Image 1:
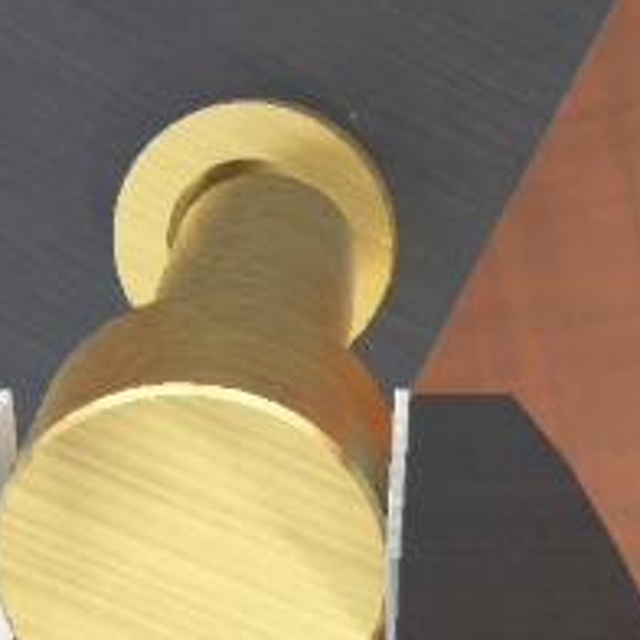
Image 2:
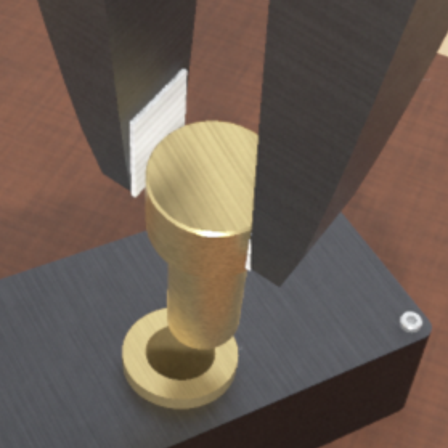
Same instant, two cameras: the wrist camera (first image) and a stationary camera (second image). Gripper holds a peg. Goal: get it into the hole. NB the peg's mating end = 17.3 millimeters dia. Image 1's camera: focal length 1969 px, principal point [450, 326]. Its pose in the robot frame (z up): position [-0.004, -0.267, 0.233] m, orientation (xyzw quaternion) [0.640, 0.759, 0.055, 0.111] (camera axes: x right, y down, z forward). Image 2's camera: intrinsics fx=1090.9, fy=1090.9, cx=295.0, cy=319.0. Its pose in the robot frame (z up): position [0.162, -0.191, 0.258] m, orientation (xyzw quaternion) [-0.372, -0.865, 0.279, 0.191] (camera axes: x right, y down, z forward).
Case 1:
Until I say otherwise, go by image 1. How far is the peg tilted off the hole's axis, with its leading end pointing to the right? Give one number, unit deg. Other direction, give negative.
-5.6

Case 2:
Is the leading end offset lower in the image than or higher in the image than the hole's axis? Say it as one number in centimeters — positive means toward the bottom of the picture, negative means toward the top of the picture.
-0.18

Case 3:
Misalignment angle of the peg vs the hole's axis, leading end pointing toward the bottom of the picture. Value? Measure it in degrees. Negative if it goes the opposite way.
-9.6
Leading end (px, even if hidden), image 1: [268, 253]
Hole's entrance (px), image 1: [251, 243]
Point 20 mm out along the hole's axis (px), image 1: [208, 283]
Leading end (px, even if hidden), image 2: [202, 320]
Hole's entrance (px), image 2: [180, 351]
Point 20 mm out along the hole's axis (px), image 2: [184, 300]
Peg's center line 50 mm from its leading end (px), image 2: [213, 204]
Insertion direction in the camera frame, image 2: [-0.12, 0.62, 0.77]
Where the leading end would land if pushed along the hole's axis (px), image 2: [199, 356]
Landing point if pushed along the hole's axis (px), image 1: [294, 226]

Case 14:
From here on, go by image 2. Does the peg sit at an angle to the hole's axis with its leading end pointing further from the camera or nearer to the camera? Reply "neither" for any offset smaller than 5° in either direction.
Further

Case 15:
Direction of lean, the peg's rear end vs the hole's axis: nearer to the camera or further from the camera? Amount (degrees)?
Nearer, 11.1°
